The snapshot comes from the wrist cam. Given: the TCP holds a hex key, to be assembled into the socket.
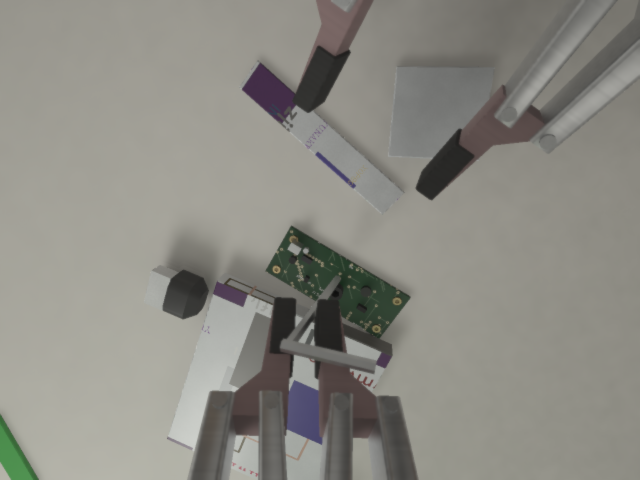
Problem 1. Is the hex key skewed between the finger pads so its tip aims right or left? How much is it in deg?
18° right
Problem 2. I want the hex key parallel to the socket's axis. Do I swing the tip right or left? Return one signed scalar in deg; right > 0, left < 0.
-7
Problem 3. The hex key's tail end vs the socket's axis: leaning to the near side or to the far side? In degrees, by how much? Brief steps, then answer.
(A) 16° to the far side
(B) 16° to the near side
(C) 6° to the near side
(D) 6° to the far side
Tip at (337, 278)
50 mm back along its center line: (313, 312)
If it were straight, that would be at (325, 328)
The difference has a component of 11.7 px to the near side
At about 2.16 px/mm, that's 11.7 / 2.16 = 5.4 mm
Its tail end leans asin(5.4 / 50) = 6° that way, so its tip points to the far side
Answer: C
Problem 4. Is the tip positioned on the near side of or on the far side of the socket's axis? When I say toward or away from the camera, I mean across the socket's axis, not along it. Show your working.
Tip at (337, 278), socket at (335, 293)
Gap along the axis ≈ 5.4 mm
Pushed straight in, it lands at (338, 274)
Its miss has a component of 19.2 px to the near side
Scale that way ≈ 1.63 px/mm
Offset = 19.2 / 1.63 = 11.8 mm
Answer: near side
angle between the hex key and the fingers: 35°
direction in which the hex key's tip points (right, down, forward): [0.26, -0.15, 0.95]
